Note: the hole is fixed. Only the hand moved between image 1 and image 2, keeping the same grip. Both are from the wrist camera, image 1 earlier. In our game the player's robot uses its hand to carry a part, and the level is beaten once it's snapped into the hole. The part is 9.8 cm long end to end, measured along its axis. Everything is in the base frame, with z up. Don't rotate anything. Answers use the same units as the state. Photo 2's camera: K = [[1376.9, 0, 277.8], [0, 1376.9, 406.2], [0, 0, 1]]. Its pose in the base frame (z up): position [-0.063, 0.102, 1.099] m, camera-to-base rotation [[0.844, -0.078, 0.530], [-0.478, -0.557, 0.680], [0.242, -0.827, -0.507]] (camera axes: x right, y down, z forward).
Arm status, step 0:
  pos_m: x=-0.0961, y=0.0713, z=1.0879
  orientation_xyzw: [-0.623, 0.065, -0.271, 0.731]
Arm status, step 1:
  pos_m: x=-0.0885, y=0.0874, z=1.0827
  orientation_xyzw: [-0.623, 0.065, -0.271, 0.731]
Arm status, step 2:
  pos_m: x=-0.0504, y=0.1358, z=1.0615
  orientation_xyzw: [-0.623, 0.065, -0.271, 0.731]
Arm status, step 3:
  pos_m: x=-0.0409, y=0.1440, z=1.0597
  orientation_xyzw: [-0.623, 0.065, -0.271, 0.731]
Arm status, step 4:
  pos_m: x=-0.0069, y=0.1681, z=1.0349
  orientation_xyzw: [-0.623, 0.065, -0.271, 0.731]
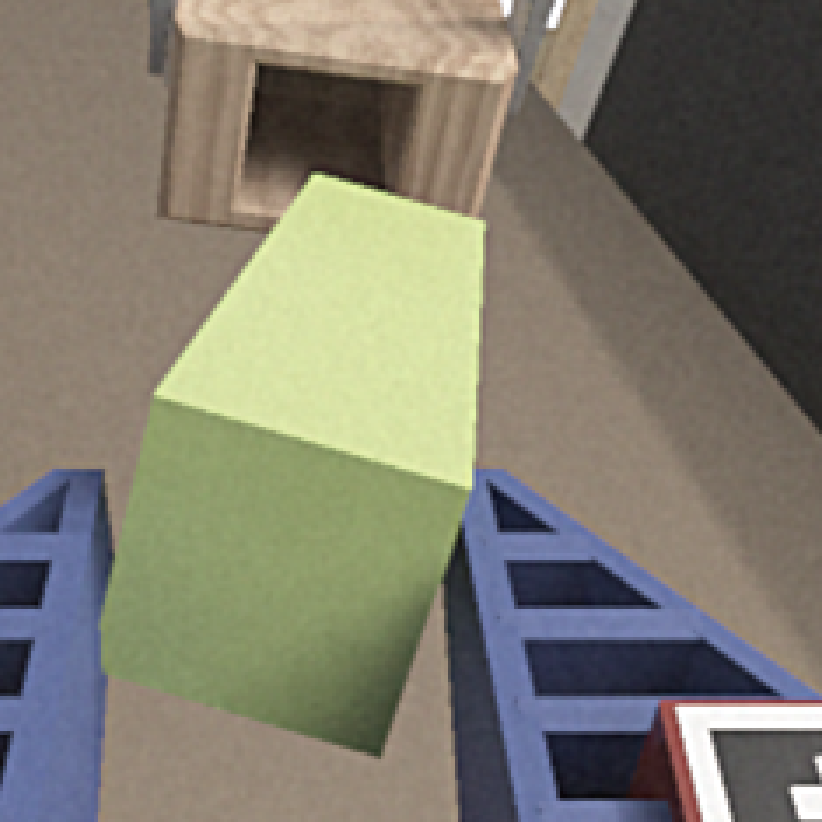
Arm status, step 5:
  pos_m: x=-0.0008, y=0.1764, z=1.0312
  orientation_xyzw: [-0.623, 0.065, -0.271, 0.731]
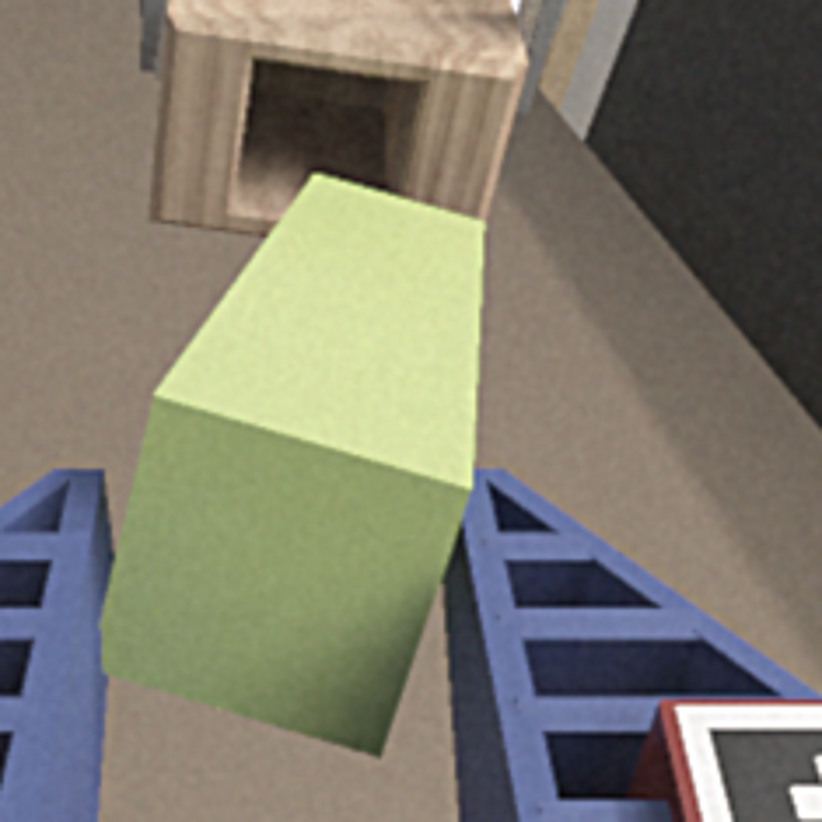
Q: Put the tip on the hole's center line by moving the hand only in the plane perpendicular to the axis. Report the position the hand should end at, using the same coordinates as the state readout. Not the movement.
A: x=-0.0100, y=0.1805, z=1.0391
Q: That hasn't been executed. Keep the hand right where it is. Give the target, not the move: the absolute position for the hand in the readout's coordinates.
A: x=-0.0008, y=0.1764, z=1.0312
